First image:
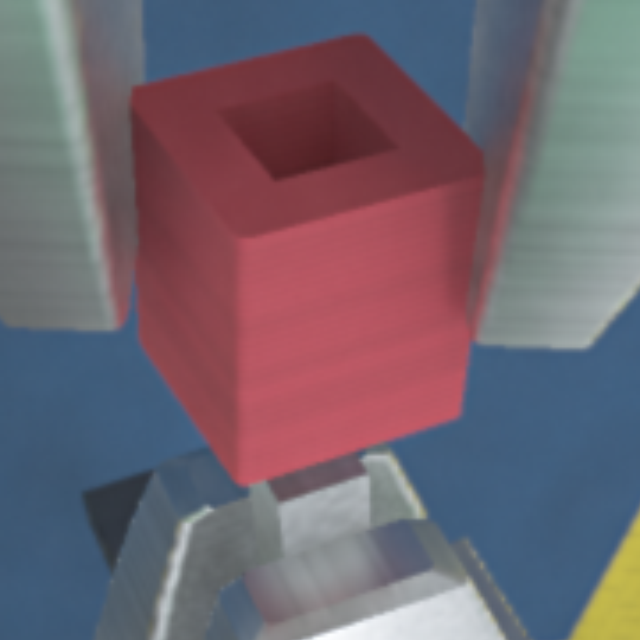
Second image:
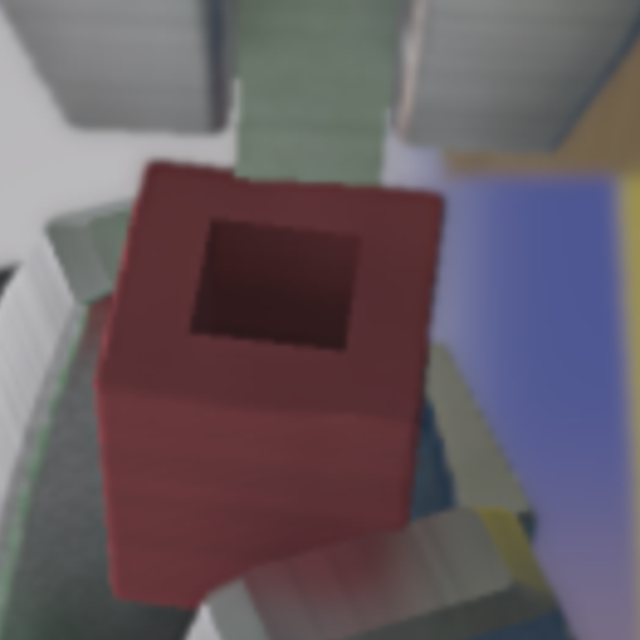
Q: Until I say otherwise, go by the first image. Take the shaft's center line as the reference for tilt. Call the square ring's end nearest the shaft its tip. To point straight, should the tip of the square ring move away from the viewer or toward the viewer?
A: away

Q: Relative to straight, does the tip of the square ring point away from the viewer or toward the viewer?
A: toward

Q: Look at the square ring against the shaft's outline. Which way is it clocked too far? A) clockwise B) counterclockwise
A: B

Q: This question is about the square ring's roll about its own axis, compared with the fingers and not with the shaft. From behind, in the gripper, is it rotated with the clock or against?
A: against

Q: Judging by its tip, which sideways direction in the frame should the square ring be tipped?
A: Right

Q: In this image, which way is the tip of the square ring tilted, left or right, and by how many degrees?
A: Left, 5 degrees

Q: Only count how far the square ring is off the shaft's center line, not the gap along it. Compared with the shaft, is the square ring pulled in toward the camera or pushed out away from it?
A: Pulled in

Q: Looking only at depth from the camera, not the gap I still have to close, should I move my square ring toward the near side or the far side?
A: Toward the far side.
